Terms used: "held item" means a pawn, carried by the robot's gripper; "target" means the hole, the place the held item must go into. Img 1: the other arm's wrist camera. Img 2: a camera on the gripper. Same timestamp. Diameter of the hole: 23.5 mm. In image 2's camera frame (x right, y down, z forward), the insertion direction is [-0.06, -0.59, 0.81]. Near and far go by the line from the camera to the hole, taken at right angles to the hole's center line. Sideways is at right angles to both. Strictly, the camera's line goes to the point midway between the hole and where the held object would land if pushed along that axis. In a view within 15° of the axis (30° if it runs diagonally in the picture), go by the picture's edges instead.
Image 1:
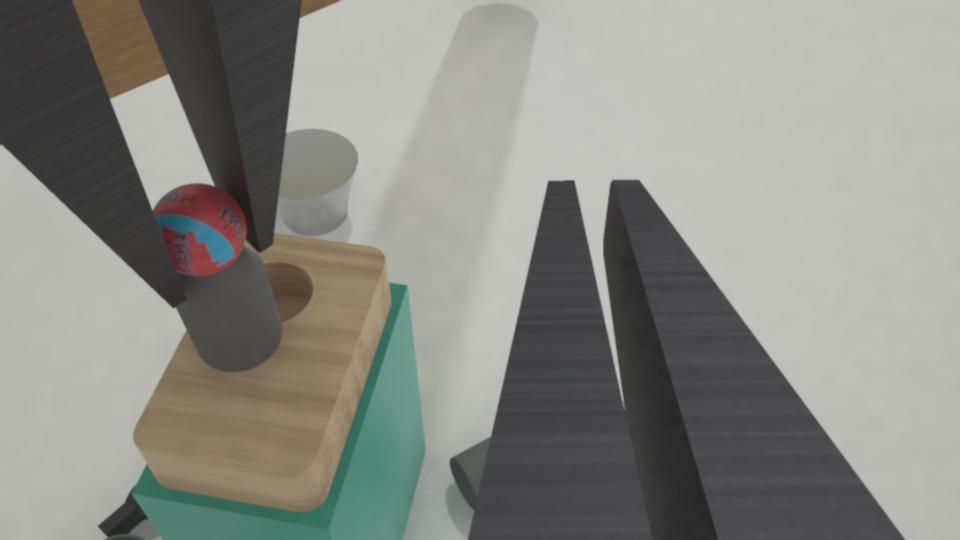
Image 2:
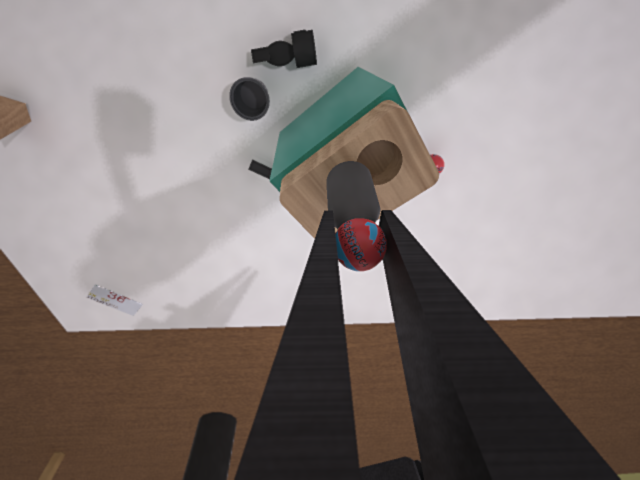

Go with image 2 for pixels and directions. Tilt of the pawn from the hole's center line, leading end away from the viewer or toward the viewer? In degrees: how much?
toward, 5°
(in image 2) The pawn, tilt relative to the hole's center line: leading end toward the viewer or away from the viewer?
toward
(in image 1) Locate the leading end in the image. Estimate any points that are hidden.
(239, 334)
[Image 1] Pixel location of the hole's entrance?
(271, 292)
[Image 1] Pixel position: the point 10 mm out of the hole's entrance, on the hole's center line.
(264, 269)
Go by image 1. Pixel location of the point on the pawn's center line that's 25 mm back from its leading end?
(219, 283)
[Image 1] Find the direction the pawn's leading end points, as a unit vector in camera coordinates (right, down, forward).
[-0.04, 0.57, 0.82]
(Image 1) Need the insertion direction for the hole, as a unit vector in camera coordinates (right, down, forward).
[0.01, 0.66, 0.75]
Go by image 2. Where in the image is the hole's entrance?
(379, 163)
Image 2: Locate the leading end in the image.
(348, 181)
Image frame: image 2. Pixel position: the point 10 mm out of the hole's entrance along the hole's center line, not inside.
(384, 171)
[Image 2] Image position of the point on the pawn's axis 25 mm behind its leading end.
(353, 210)
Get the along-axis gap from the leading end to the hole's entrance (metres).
0.0019 m
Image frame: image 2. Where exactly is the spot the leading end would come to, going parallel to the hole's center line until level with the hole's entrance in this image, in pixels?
(348, 179)
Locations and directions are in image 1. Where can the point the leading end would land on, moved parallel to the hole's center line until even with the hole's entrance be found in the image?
(240, 339)
